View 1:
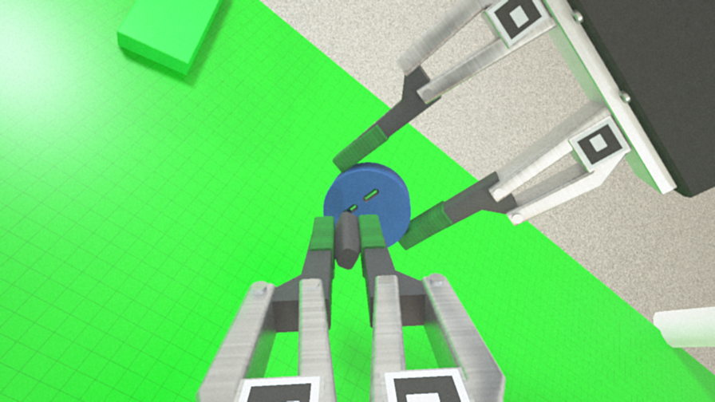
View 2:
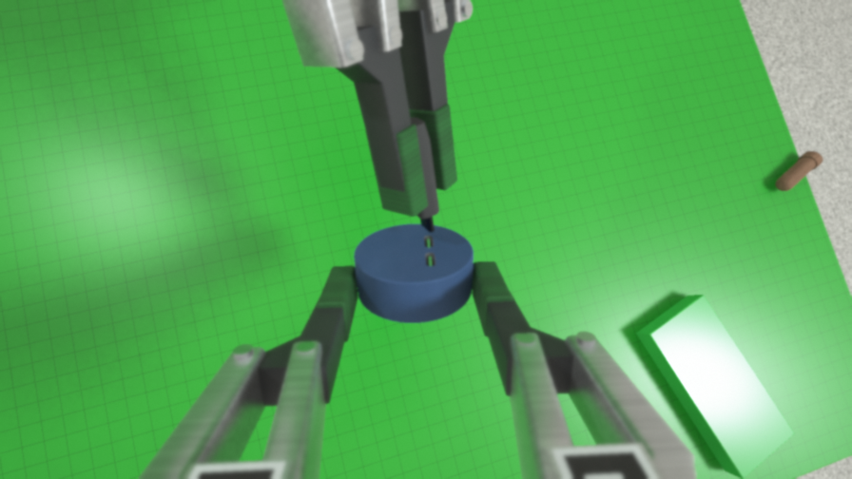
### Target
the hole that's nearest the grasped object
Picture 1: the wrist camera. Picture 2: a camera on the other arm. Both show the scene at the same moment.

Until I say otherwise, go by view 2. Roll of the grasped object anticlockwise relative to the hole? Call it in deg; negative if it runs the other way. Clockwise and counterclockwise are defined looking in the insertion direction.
24
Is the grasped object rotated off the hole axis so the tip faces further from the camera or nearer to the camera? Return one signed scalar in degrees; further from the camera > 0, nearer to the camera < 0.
5
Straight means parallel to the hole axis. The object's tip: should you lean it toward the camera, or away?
toward
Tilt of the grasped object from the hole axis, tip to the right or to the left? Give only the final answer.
Right
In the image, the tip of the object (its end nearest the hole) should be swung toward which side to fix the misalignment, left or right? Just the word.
left
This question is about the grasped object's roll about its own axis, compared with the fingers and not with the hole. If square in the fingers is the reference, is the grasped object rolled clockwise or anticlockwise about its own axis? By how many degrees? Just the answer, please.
28° clockwise
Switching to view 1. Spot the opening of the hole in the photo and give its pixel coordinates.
(349, 210)
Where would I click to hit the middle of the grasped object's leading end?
(346, 216)
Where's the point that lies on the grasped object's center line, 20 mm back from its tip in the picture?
(347, 235)
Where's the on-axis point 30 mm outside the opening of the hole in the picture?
(340, 235)
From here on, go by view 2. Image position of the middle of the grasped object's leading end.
(427, 227)
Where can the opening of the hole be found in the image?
(428, 241)
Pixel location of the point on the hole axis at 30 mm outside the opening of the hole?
(427, 163)
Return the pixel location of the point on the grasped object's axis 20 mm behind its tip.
(420, 178)
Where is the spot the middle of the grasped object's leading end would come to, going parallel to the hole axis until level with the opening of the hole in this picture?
(427, 239)
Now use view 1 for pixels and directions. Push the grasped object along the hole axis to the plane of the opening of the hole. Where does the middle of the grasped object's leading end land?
(347, 212)
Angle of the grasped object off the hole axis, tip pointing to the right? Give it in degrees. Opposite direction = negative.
-9
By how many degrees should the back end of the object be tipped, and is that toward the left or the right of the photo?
9°, toward the left.
